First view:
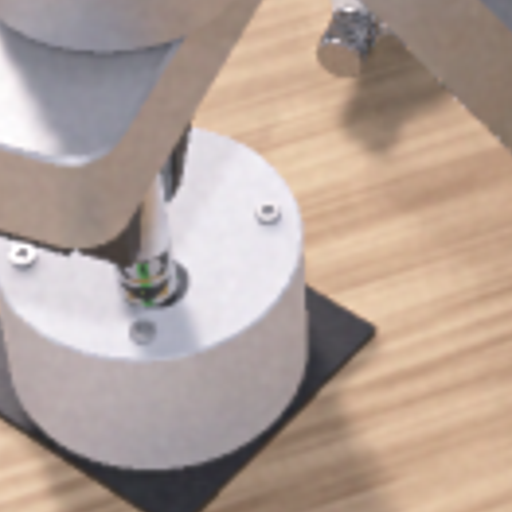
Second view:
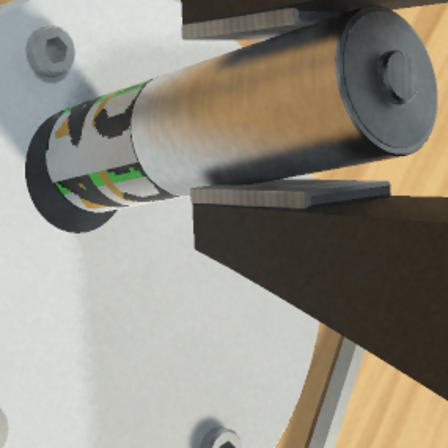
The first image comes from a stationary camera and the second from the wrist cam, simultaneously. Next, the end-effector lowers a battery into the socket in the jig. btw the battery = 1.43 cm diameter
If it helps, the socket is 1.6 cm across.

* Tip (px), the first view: (146, 283)
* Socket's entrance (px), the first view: (156, 282)
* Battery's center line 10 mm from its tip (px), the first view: (142, 258)
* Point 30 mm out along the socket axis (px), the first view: (147, 199)
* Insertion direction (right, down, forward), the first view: [0.02, 0.59, 0.81]
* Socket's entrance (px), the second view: (78, 170)
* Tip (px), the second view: (91, 157)
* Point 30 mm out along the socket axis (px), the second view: (235, 154)
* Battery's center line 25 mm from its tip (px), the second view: (216, 124)
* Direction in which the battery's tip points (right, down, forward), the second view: [-0.61, 0.23, 0.75]
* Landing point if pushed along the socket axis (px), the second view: (88, 157)
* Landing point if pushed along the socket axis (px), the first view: (147, 285)
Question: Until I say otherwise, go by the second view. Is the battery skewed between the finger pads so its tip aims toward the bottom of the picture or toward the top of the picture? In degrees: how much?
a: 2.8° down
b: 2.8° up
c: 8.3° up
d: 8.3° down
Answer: d
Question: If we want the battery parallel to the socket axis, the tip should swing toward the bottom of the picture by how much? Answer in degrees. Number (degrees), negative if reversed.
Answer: -4.6
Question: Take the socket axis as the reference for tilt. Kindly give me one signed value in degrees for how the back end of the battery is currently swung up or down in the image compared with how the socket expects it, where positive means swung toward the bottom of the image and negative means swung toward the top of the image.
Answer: -4.6°
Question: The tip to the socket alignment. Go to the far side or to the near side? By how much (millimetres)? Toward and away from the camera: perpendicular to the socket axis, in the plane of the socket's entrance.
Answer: Near side, 1.7 mm
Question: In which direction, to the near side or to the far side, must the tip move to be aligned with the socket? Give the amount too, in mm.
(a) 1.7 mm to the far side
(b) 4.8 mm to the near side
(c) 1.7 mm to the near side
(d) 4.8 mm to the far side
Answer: c
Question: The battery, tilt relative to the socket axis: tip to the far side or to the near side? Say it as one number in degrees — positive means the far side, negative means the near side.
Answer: 0.2
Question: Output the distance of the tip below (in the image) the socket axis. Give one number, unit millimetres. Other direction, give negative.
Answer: -1.5
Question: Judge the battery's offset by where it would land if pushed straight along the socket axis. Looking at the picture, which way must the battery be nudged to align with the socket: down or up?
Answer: Down
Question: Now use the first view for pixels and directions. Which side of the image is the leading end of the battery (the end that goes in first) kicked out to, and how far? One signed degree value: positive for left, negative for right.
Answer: -1.9°
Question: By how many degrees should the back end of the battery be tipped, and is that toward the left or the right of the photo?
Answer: 1.9°, toward the right.
